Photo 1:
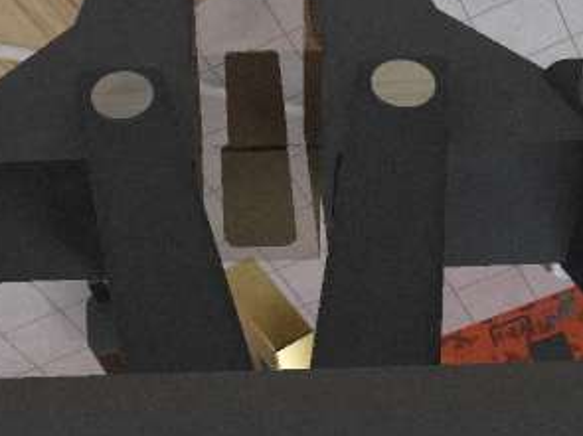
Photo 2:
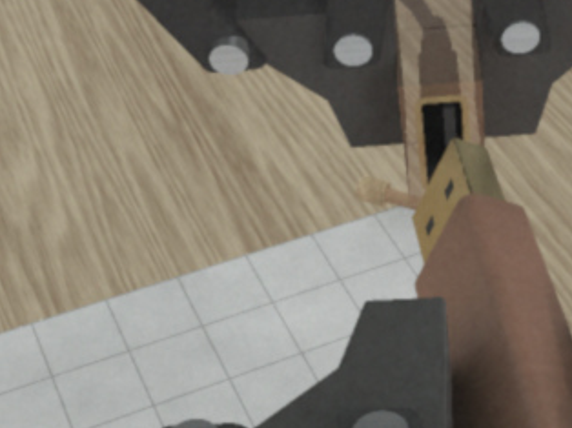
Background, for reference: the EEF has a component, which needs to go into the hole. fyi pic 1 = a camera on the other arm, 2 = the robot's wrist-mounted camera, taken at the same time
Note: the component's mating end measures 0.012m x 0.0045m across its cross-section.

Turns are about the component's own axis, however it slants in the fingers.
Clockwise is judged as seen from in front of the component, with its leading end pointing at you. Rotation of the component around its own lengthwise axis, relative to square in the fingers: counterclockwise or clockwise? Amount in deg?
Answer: Counterclockwise, 28 deg
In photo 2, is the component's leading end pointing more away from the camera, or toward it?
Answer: Away
